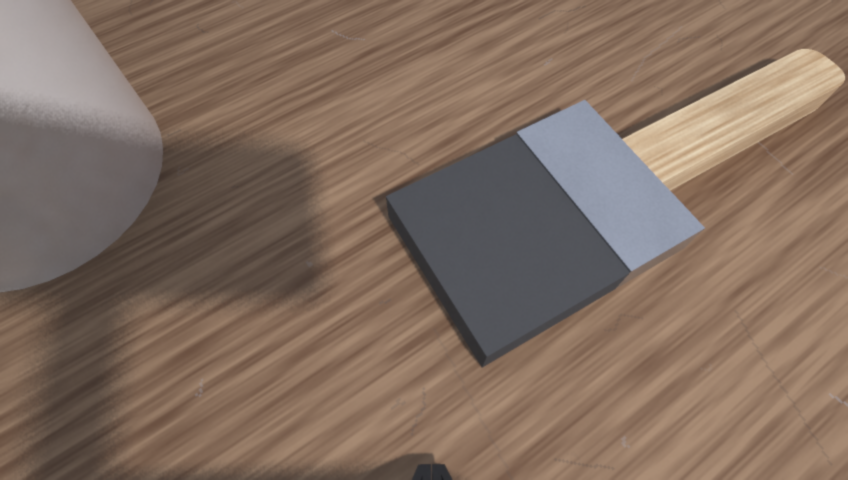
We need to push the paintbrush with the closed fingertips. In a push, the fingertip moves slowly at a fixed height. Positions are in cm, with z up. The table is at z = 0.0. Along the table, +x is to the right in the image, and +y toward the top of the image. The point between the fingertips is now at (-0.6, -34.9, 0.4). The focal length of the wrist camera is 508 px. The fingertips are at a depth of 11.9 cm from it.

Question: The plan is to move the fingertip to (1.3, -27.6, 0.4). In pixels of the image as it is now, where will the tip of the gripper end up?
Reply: (491, 206)

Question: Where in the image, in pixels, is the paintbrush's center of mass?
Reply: (608, 184)

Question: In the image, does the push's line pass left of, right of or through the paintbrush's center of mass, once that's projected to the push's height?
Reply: Left of it

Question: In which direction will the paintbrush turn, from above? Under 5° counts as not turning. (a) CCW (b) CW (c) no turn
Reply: b
